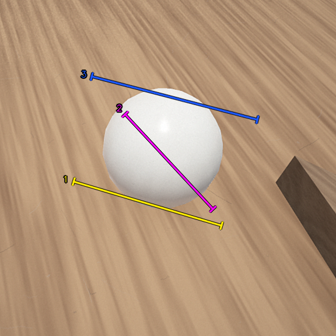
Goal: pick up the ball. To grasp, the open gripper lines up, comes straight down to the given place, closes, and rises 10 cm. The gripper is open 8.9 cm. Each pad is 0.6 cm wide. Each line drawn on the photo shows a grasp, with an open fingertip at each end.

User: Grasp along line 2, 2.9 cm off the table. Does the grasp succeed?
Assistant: Yes
